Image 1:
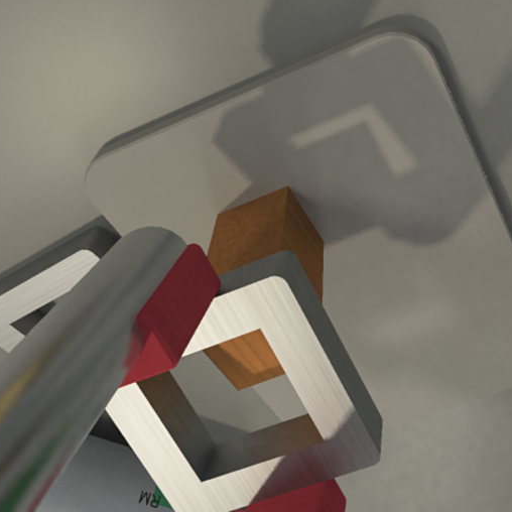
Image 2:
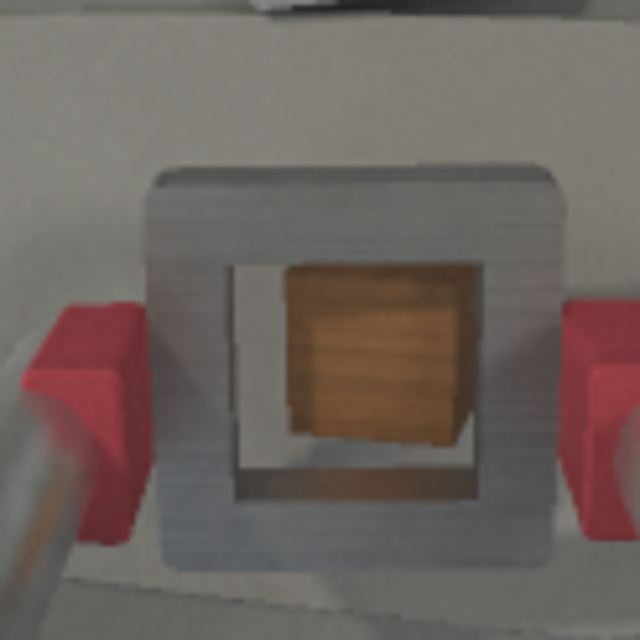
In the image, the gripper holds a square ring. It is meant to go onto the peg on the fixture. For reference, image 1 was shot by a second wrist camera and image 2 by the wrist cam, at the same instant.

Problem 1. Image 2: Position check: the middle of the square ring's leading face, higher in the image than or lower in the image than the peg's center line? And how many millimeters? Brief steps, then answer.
Leading end at [355, 356], peg at [369, 360]
Gap along the axis ≈ 4.8 mm
Pushed straight on, it lands at [367, 340]
Its miss has a component of 19.3 px toward the top of the picture
Scale that way ≈ 9.75 px/mm
Offset = 19.3 / 9.75 = 2.0 mm
=> Higher, 2.0 mm
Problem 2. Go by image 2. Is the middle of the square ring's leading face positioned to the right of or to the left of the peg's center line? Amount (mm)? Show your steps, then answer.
Leading end at [355, 356], peg at [369, 360]
Gap along the axis ≈ 4.8 mm
Pushed straight on, it lands at [367, 340]
Its miss has a component of 1.5 px to the left
Scale that way ≈ 10.03 px/mm
Offset = 1.5 / 10.03 = 0.1 mm
=> Left, 0.1 mm
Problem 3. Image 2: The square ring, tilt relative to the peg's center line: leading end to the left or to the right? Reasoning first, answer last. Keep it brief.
Leading end at [355, 356]
10 mm back along its center line: [355, 392]
If it were straight, that would be at [327, 392]
The difference has a component of 27.7 px to the right
At about 11.03 px/mm, that's 27.7 / 11.03 = 2.5 mm
Its back end leans asin(2.5 / 10) = 14° that way, so its leading end points to the left
=> Left
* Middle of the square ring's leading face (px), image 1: [242, 374]
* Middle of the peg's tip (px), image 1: [255, 347]
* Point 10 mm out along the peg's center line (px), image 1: [249, 396]
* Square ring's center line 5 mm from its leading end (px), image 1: [234, 394]
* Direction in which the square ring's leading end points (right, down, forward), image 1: [0.04, -0.32, 0.95]
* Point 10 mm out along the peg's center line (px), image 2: [342, 395]
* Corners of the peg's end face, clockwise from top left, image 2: [284, 271], [455, 282], [453, 448], [288, 433]
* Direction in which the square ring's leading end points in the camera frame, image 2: [0.00, -0.32, 0.95]
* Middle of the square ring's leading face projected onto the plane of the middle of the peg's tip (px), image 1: [246, 351]
